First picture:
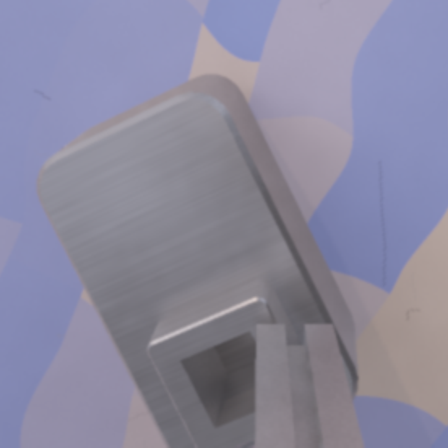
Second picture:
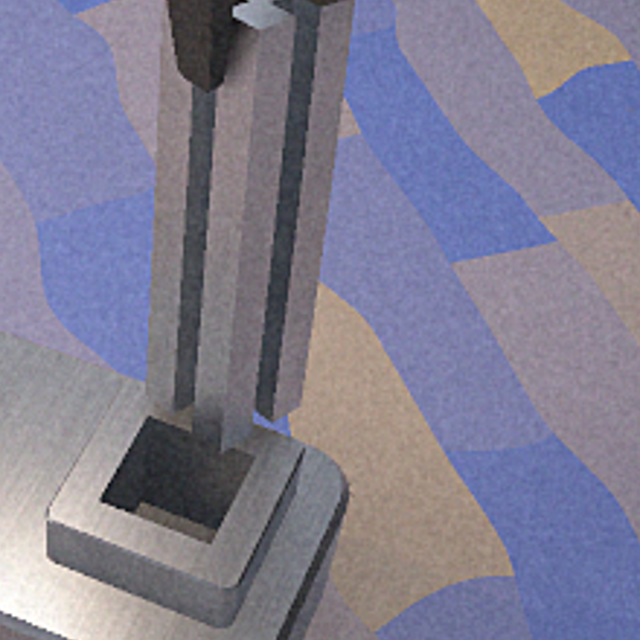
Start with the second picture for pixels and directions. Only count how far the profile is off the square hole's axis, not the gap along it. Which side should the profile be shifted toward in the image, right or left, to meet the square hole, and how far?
Left, 4.7 mm
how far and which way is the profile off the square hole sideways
4.7 mm right
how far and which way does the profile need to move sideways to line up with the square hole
4.7 mm left
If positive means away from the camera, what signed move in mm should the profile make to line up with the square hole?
-12.9 mm
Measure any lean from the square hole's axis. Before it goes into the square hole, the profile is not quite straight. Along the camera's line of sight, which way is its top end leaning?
Away from the camera
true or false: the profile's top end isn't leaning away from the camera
false
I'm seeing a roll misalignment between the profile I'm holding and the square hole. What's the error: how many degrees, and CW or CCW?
26° CW
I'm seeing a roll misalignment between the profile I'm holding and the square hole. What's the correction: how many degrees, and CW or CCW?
26° CCW
